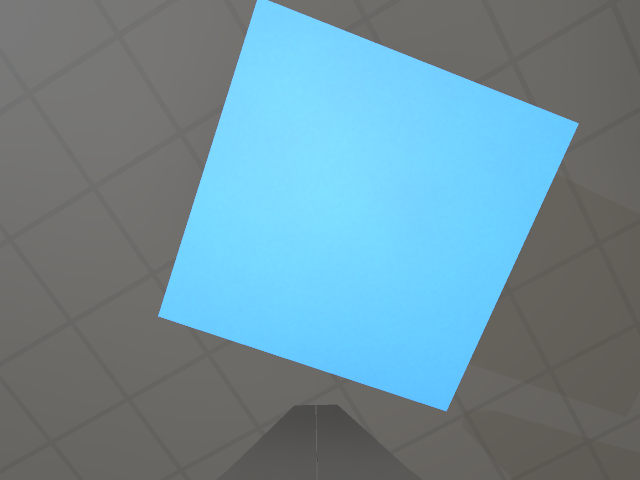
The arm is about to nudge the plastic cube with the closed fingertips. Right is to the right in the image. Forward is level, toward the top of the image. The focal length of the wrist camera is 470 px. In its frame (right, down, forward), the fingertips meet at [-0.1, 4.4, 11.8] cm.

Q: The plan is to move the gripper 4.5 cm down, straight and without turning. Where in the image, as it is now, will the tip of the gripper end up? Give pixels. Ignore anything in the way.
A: [315, 339]

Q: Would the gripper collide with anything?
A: Yes.
